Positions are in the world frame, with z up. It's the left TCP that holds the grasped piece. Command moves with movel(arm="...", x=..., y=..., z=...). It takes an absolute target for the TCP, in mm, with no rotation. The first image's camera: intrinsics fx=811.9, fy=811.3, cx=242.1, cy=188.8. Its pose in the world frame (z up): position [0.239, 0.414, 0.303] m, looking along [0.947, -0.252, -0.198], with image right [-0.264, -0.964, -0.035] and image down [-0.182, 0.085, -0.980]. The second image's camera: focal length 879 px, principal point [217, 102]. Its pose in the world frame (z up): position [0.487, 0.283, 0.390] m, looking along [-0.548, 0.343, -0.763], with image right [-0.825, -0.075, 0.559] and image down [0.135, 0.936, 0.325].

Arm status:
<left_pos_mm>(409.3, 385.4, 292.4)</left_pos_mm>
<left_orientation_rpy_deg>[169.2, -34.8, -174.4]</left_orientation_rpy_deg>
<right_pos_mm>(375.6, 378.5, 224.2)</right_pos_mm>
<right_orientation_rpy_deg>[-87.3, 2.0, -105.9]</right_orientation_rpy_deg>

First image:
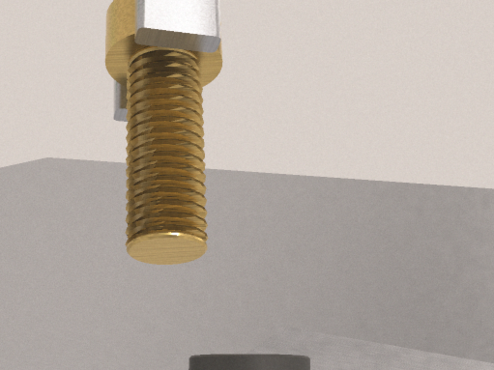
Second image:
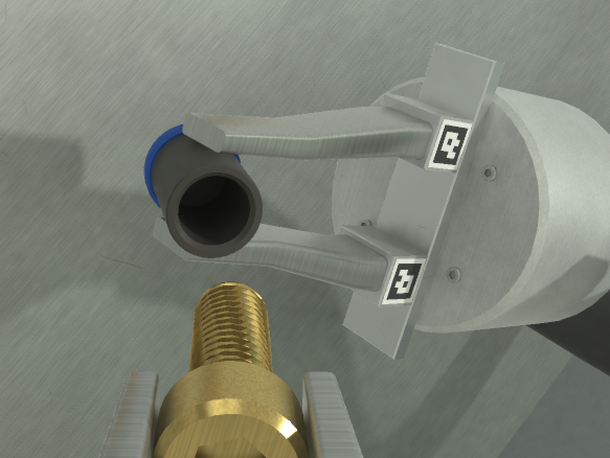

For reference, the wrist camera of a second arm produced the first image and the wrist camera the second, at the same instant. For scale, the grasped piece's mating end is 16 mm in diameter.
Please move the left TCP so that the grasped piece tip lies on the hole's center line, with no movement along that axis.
movel(arm="left", x=409.0, y=369.2, z=289.9)

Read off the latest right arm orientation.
[-87.3, 2.0, -105.9]

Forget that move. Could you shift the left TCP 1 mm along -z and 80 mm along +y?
movel(arm="left", x=409.3, y=465.4, z=291.4)
